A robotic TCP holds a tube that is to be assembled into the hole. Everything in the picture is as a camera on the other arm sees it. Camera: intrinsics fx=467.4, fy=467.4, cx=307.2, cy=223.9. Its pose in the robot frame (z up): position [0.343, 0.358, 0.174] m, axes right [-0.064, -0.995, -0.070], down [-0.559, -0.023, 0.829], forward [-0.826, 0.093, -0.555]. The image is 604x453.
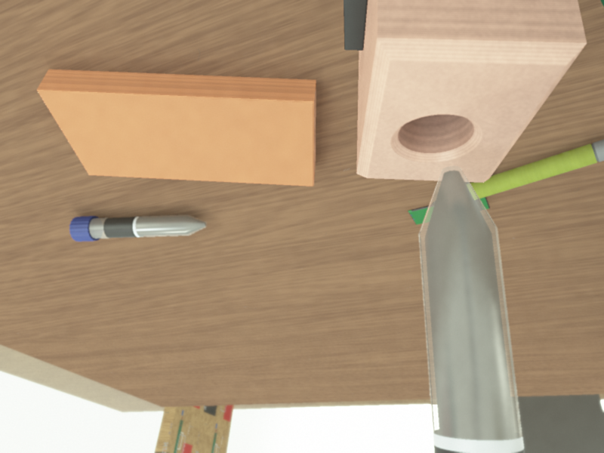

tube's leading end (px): (451, 169)
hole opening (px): (435, 140)
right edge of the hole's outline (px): (474, 136)
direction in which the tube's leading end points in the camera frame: [0.00, -0.96, 0.27]
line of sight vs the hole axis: 58 degrees
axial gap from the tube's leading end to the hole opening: 0.68 cm
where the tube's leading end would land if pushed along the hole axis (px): (449, 138)
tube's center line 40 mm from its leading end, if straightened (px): (466, 392)
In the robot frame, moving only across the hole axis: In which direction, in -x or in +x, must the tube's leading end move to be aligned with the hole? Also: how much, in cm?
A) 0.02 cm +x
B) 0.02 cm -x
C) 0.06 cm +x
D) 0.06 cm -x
D
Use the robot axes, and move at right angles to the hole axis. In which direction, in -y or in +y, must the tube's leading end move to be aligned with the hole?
+y
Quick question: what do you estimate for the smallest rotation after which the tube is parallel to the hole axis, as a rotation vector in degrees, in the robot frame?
[-3, 6, -1]
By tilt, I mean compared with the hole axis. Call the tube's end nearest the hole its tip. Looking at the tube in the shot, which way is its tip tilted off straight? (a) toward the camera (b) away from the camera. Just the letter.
a
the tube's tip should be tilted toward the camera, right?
no
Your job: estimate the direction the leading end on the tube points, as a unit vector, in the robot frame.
[0.31, 0.05, -0.95]
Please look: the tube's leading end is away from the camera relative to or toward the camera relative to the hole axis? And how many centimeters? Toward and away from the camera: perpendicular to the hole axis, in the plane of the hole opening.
toward, 0.01 cm
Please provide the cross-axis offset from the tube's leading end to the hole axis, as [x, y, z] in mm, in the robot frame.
[-0.6, 2.5, -0.1]
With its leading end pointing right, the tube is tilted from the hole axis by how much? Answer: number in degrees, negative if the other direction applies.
-2
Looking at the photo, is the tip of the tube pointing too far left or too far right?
It's pointing too far left.
